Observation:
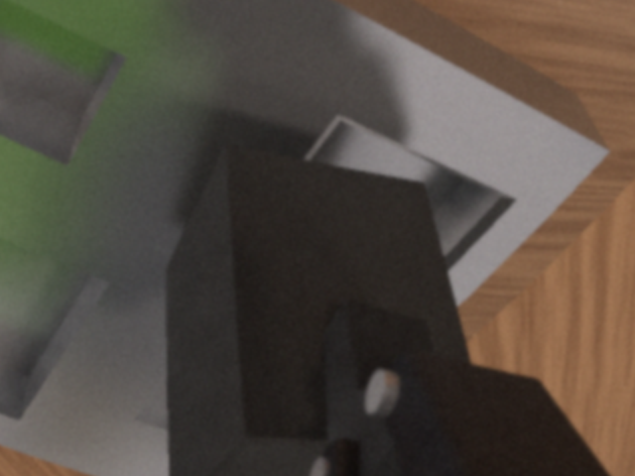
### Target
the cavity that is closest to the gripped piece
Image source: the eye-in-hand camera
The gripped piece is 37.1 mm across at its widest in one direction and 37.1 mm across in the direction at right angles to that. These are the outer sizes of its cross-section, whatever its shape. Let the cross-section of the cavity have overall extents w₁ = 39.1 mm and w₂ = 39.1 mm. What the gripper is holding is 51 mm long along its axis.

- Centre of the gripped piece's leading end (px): [289, 225]
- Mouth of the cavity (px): [369, 233]
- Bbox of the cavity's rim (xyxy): [235, 126, 503, 318]
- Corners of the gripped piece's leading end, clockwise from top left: [228, 144], [418, 180], [336, 287], [169, 263]
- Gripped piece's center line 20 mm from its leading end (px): [300, 317]
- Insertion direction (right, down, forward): [-0.05, -0.51, 0.86]
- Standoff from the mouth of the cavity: 0.62 cm
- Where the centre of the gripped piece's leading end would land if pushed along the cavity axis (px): [288, 203]
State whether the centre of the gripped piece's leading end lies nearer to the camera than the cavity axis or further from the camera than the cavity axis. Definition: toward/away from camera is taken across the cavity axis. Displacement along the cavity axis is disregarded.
Nearer
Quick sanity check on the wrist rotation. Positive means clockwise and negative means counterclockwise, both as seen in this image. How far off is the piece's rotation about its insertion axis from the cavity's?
-9.9°
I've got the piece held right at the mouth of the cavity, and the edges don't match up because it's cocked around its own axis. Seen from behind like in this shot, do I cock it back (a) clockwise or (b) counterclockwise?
a
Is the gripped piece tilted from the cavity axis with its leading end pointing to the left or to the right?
Left
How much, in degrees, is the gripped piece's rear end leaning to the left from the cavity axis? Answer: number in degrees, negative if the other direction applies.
-2.2
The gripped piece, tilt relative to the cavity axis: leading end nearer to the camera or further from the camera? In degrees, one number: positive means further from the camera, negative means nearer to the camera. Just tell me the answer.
-10.6
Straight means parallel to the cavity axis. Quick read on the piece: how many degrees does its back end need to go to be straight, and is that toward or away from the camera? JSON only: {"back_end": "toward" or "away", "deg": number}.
{"back_end": "toward", "deg": 10.6}
